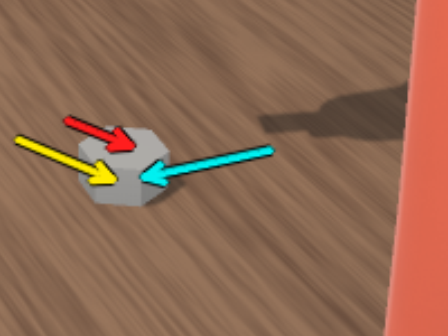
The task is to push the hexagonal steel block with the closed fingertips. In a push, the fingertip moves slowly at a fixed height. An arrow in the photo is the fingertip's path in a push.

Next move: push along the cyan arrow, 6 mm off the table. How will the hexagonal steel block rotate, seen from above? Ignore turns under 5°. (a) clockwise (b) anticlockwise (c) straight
a

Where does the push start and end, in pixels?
From [269, 150] to [145, 177]
